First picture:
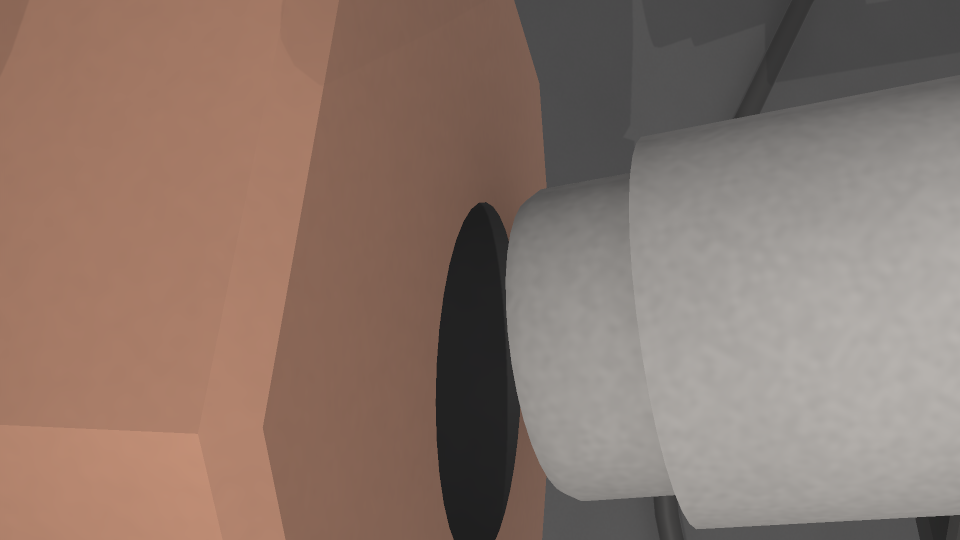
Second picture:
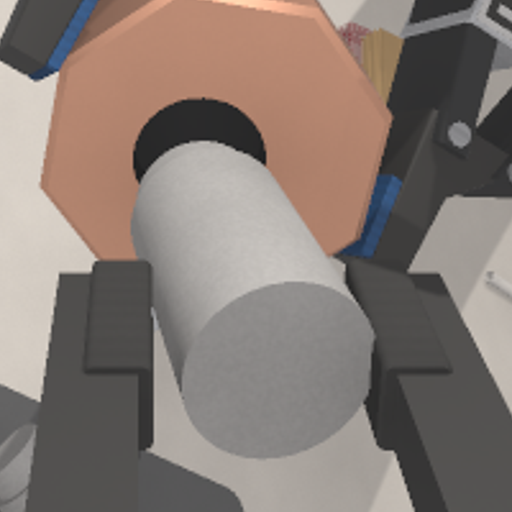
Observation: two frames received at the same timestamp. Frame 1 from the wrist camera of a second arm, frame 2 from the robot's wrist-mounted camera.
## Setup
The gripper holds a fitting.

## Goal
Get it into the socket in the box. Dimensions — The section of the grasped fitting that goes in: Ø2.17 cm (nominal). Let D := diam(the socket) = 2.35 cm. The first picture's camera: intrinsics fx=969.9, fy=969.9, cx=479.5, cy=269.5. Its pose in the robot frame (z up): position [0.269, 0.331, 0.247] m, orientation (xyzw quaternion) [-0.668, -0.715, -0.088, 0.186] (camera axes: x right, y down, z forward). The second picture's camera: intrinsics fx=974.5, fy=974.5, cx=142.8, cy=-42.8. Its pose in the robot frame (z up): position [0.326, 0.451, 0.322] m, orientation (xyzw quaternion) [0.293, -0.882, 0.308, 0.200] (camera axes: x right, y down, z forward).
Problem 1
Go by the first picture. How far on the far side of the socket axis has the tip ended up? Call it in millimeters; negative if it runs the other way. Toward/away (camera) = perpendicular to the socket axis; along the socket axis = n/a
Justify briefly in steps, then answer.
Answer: The first picture: tip at (556, 343), socket at (486, 379)
The second picture: tip at (196, 196), socket at (199, 159)
Let g be the gap along the axis, d the offset away from the first picture's camera, and s the offset downward in the first picture
s ≈ -2.5 mm
In the first picture it looks 4.8 mm out along the axis: 0.97 g + 0.23 d = 4.8
In the second picture it looks -1.3 mm across the axis (right is positive): -0.71 d - 0.7 s = -1.3
Solving: g = 3.9 mm, d = 4.3 mm
Answer: 4.3
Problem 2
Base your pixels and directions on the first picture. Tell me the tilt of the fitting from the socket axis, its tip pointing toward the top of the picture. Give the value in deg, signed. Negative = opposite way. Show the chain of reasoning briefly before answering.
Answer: Tip at (556, 343)
20 mm back along its center line: (859, 305)
If it were straight, that would be at (860, 349)
The difference has a component of 42.2 px toward the top of the picture
At about 15.64 px/mm, that's 42.2 / 15.64 = 2.7 mm
Its tail end leans asin(2.7 / 20) = 8° that way, so its tip points toward the bottom of the picture
Answer: -8
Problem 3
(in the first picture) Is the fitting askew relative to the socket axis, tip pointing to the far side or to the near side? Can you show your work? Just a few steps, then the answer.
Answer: If it were straight, the fitting would be seen about 81° from end-on
It's seen about 74° from end-on
Its tail end leans 81 - 74 = 7° to the near side, so its tip points to the far side
Answer: far side
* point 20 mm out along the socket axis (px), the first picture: (802, 387)
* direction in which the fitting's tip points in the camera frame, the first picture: [-0.93, 0.15, 0.34]
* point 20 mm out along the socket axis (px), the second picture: (206, 218)
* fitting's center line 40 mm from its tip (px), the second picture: (265, 339)
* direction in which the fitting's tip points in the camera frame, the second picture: [-0.18, -0.25, 0.95]
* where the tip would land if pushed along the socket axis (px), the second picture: (195, 185)
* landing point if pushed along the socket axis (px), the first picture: (501, 342)
